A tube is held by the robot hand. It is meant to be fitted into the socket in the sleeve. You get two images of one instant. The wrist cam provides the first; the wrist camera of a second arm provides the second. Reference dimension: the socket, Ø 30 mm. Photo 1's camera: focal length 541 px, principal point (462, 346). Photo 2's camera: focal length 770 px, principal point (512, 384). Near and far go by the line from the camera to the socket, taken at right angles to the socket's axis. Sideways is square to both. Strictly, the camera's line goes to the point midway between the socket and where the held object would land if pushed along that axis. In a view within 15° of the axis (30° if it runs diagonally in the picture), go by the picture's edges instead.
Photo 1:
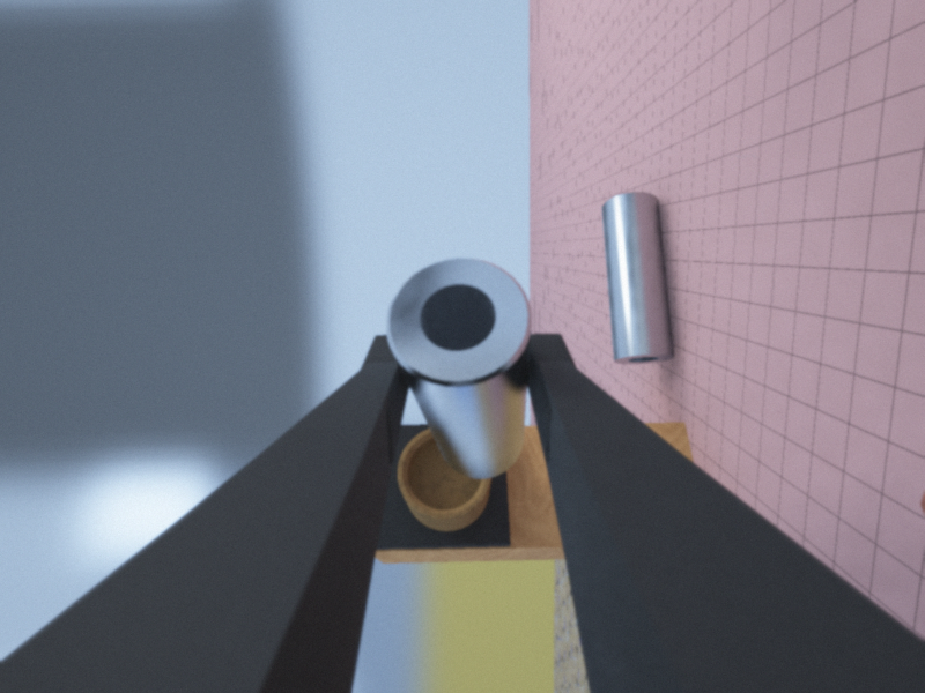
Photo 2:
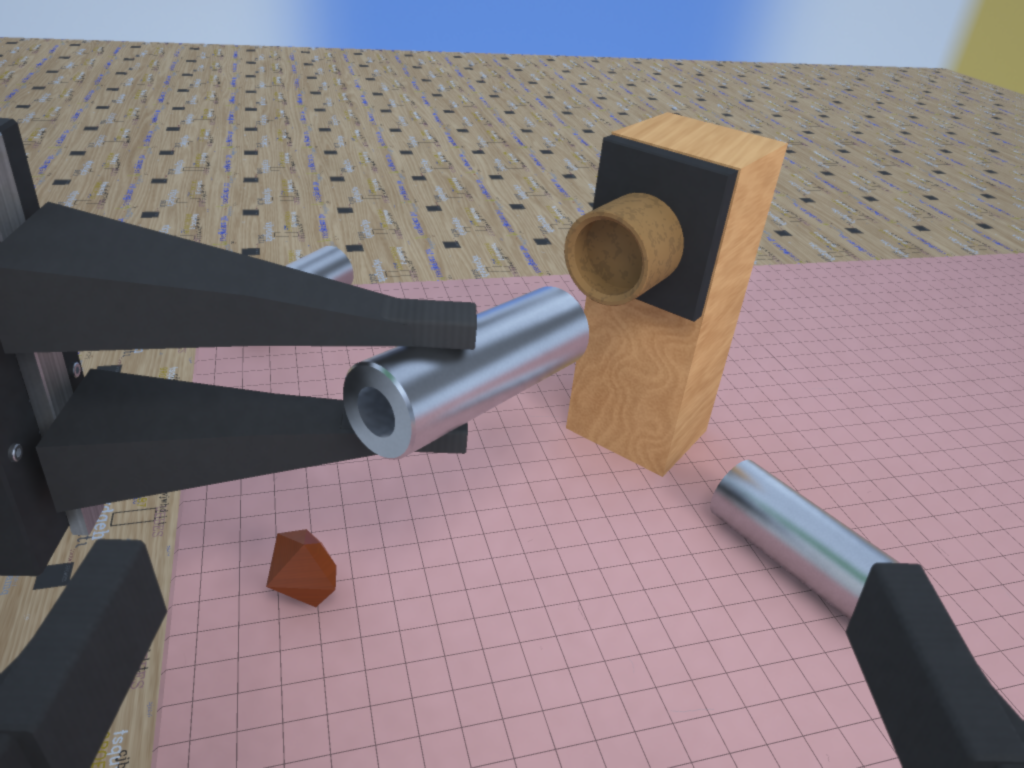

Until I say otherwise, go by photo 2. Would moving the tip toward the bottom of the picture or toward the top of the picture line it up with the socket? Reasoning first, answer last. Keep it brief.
Tip at (554, 326), socket at (604, 259)
Gap along the axis ≈ 35.2 mm
Pushed straight in, it lands at (605, 294)
Its miss has a component of 29.8 px toward the bottom of the picture
Scale that way ≈ 2.6 px/mm
Offset = 29.8 / 2.6 = 11.5 mm
Answer: Up

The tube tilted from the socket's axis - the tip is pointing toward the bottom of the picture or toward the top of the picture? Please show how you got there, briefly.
Tip at (554, 326)
50 mm back along its center line: (461, 371)
If it were straight, that would be at (465, 383)
The difference has a component of 12.3 px toward the top of the picture
At about 3.21 px/mm, that's 12.3 / 3.21 = 3.8 mm
Its tail end leans asin(3.8 / 50) = 4° that way, so its tip points toward the bottom of the picture
Answer: Down

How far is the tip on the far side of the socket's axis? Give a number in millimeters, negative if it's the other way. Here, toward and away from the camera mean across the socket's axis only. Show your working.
Photo 2: tip at (554, 326), socket at (604, 259)
Photo 1: tip at (480, 435), socket at (444, 470)
Let g be the gap along the axis, d the offset away from photo 2's camera, and s the offset downward in photo 2
s ≈ 11.4 mm
In photo 2 it looks 26.9 mm out along the axis: 0.58 g + 0.81 d - 0.03 s = 26.9
In photo 1 it looks 9.4 mm out along the axis: 0.26 g - 0.77 d + 0.59 s = 9.4
Solving: g = 35.2 mm, d = 8.4 mm
Answer: +8.4
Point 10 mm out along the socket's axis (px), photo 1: (443, 463)
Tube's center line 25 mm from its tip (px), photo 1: (476, 412)
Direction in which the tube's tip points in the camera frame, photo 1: [0.08, 0.43, 0.90]
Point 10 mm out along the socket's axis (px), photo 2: (591, 267)
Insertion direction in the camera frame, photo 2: [0.60, -0.41, 0.69]
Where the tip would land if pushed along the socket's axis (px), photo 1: (479, 463)

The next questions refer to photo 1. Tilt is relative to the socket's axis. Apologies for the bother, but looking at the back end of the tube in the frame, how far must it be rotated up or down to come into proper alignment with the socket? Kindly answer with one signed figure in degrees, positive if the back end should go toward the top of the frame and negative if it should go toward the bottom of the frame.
+2°

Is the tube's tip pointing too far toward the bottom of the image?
No
